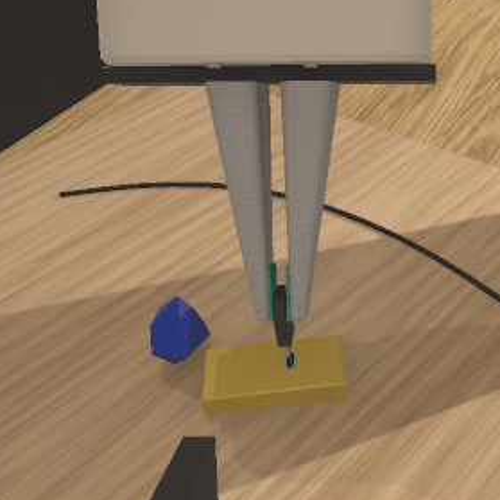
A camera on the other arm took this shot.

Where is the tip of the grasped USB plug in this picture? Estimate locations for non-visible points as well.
[288, 351]
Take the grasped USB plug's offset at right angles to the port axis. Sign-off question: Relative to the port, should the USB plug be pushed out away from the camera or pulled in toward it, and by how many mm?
In toward the camera, 1.7 mm
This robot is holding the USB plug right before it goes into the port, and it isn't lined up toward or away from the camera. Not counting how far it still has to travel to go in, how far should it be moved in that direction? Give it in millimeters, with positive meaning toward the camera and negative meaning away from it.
+1.7 mm
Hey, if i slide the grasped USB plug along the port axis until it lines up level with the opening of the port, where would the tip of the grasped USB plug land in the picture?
[289, 358]
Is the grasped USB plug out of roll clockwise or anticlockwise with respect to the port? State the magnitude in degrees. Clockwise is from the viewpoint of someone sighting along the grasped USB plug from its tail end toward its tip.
Hard to tell from this view: probably between 24° clockwise and 7° anticlockwise. I'd look again from closer, or from another side.
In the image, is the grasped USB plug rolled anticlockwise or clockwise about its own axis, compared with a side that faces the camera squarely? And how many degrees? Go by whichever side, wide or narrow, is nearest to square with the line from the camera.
Can't tell exactly from this view: somewhere between 31° clockwise and 1° clockwise. A closer look or another angle would help.
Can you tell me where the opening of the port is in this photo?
[290, 360]
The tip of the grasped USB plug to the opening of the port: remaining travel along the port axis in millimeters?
3.7 mm
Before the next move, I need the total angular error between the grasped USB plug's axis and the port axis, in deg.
3°
